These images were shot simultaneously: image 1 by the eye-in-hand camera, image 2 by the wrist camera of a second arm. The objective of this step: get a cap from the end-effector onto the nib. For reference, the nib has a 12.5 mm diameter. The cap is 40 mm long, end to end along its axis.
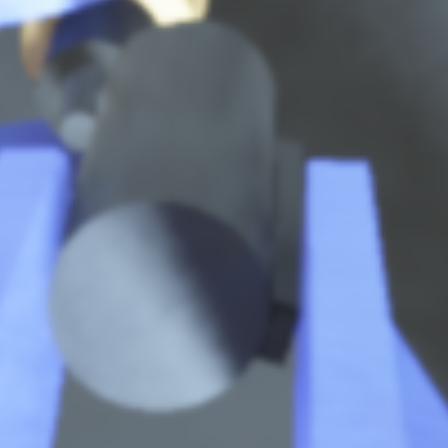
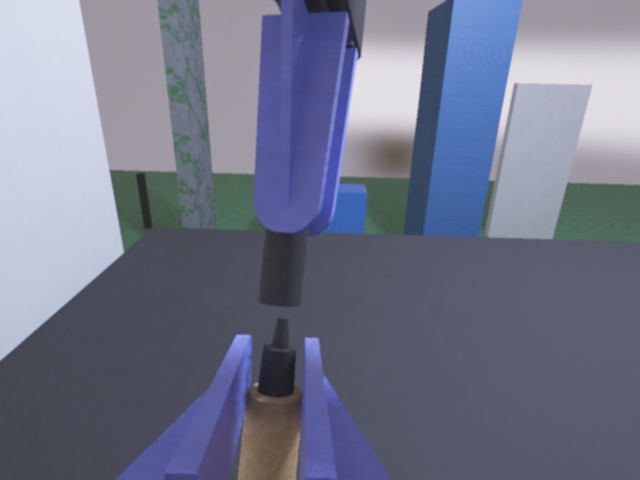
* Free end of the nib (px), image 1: x=80, y=132
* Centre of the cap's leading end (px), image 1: x=189, y=99
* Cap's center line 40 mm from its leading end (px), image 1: x=158, y=306
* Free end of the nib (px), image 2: x=282, y=317
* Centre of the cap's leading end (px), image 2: x=279, y=303
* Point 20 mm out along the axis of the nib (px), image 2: x=288, y=259
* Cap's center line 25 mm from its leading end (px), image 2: x=286, y=235
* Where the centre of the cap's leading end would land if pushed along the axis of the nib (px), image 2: x=278, y=311
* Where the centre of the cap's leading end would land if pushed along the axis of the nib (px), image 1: x=191, y=87

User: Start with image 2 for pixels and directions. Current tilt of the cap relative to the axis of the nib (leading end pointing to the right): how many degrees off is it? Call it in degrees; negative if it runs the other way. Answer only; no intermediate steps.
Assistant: 0

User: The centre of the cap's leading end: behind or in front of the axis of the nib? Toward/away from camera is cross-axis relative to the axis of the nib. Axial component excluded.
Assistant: Behind

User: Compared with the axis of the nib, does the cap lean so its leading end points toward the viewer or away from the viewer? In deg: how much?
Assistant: 0 deg
